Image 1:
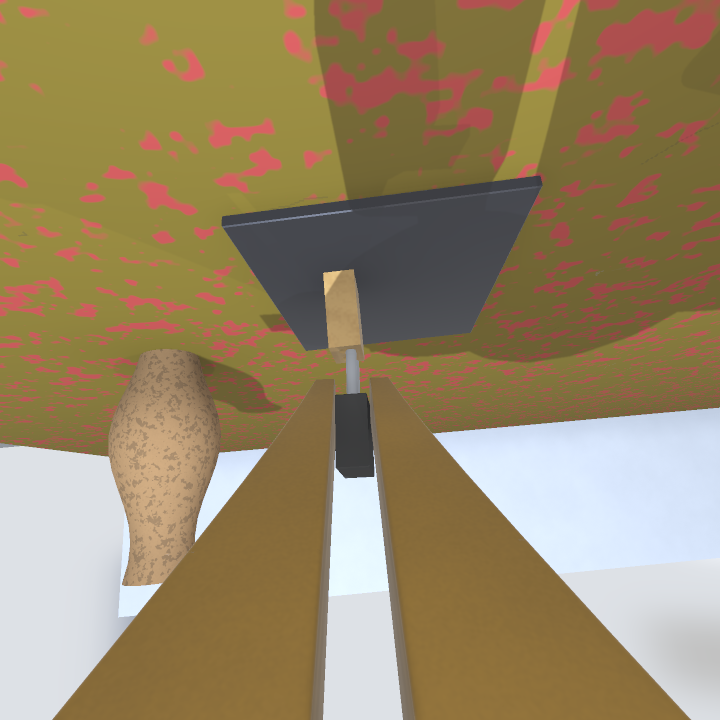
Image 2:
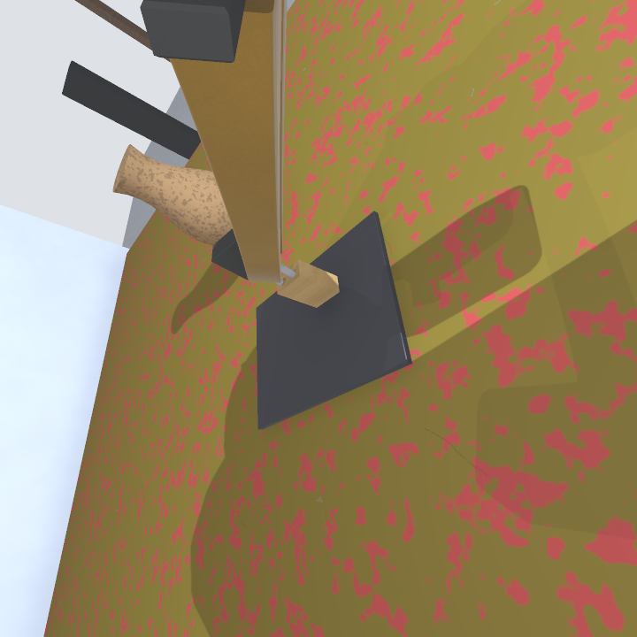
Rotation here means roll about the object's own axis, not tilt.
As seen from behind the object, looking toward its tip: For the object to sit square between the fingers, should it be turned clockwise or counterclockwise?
clockwise
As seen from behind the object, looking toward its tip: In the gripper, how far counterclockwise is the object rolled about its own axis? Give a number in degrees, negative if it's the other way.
6
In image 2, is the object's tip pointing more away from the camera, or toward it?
away
